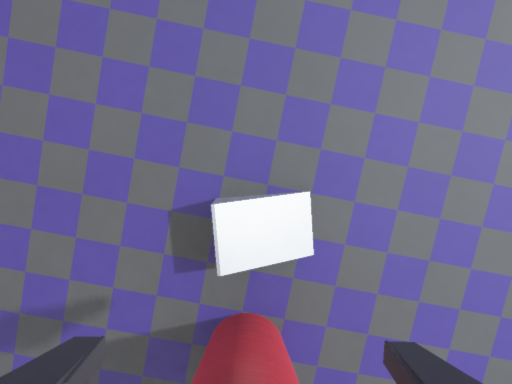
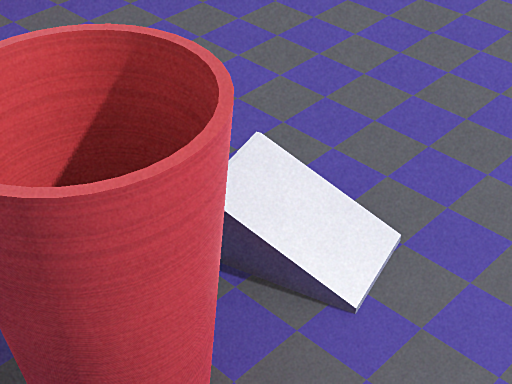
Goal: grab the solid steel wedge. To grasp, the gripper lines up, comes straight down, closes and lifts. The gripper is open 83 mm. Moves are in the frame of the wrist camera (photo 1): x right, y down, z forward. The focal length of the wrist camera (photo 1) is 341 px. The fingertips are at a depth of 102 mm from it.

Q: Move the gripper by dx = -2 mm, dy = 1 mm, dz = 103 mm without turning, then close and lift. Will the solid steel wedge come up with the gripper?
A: No.
